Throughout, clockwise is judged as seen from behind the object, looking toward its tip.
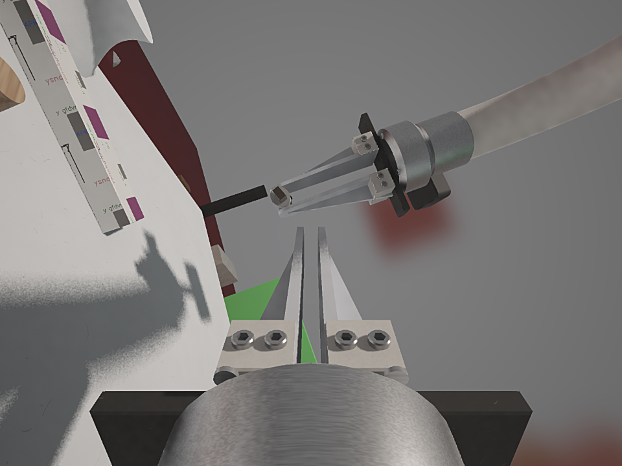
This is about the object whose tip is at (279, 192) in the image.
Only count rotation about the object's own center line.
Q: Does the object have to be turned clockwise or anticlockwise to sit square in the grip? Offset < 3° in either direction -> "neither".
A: Anticlockwise

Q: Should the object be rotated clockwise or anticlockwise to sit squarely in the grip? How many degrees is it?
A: Anticlockwise, 19°
